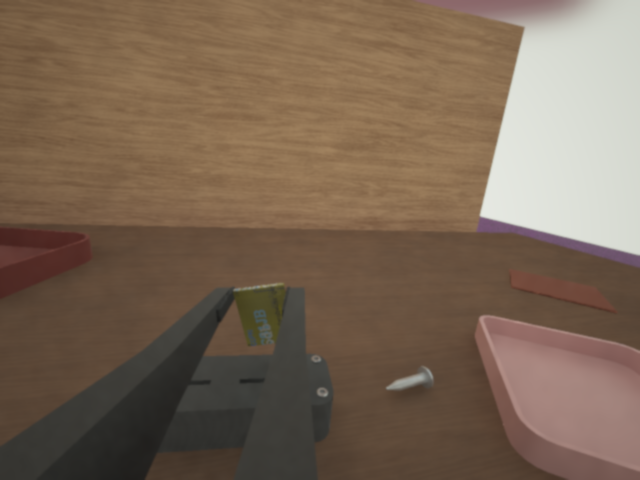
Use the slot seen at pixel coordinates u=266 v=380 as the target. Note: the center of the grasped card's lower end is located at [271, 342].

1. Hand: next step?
Tilt the grasped card's top 13° to the right, pivoting on its lower end. Twist it 7° anticlockwise, as seen from its top. Move the grasped card 1.9 mm to the left and 15.0 mm toward the viewer. Then slide it straight in.
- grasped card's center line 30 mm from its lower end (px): [259, 290]
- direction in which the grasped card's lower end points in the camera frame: [0.14, 0.93, 0.33]
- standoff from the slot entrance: 9.3 mm
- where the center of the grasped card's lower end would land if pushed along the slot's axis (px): [271, 358]
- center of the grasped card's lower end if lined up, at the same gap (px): [267, 363]
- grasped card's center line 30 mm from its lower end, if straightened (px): [273, 288]
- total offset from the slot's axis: 15.1 mm
